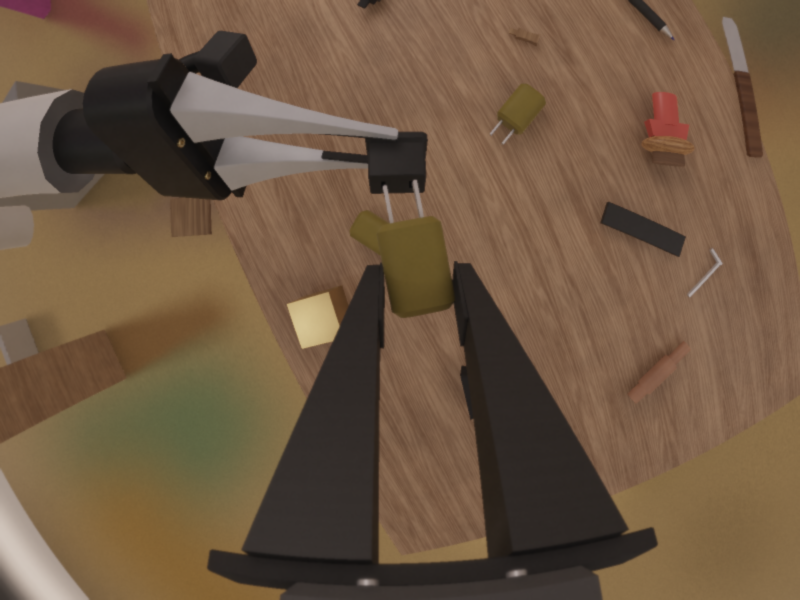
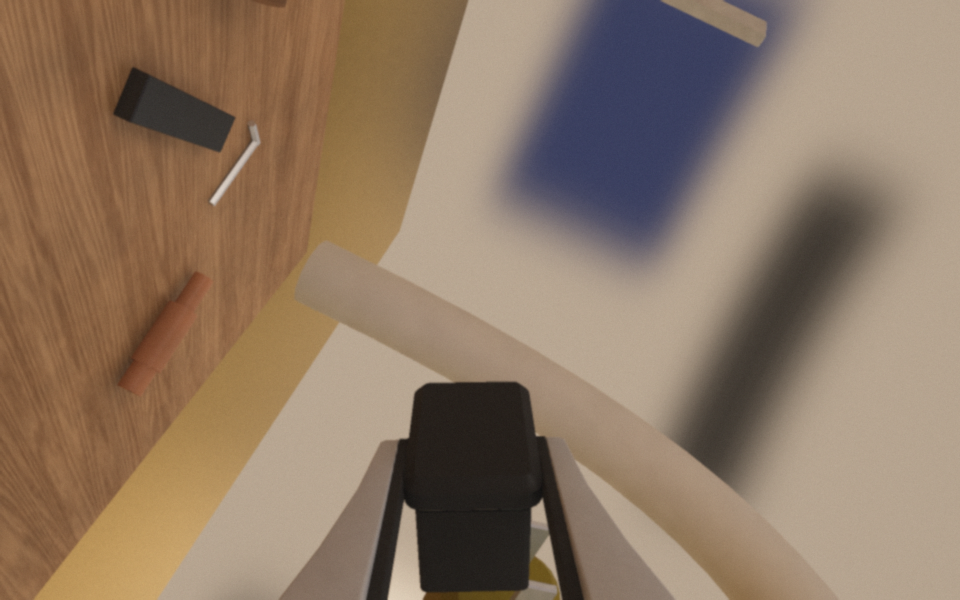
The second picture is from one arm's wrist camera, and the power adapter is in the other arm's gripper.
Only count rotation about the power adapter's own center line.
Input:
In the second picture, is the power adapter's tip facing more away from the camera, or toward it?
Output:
Toward

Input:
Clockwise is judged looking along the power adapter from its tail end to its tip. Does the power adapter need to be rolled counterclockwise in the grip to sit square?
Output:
Yes
